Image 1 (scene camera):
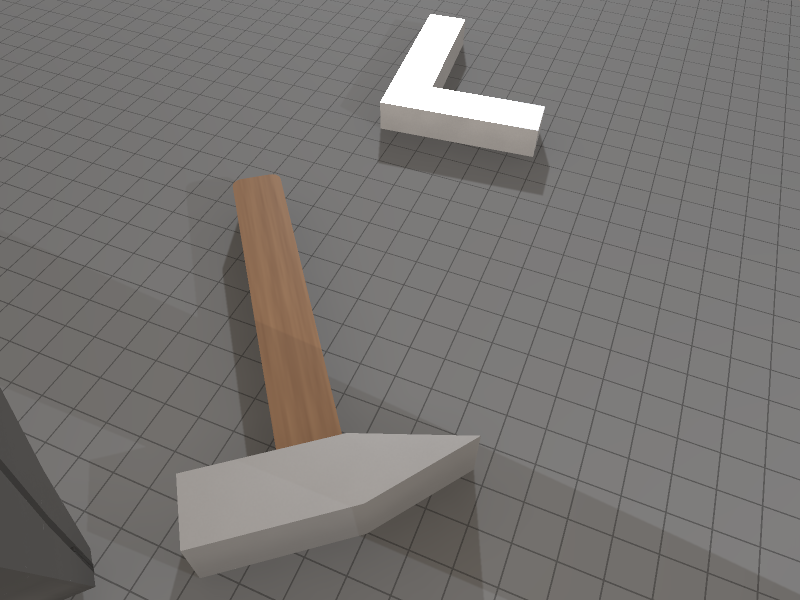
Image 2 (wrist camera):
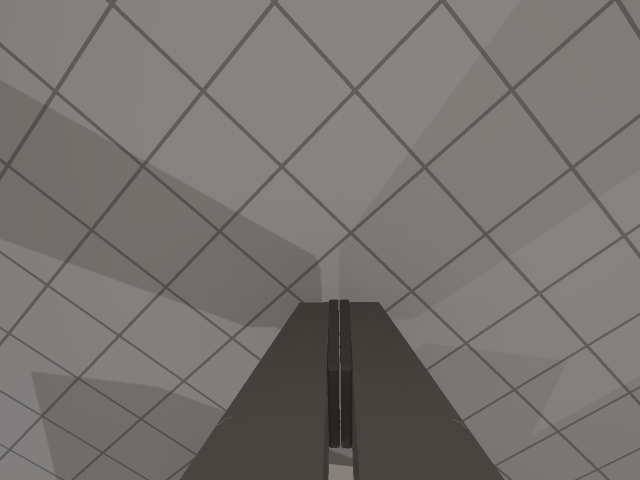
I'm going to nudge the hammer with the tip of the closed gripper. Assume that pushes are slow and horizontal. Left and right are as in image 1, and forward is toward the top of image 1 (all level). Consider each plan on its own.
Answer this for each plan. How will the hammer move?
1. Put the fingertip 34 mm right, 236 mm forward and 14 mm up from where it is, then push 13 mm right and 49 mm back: It slides along with almost no turn.
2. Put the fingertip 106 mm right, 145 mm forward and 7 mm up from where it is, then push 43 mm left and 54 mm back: It slides, and turns counterclockwise by about 30° (seen from above).
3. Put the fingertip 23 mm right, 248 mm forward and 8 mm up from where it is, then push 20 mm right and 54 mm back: It slides along with almost no turn.
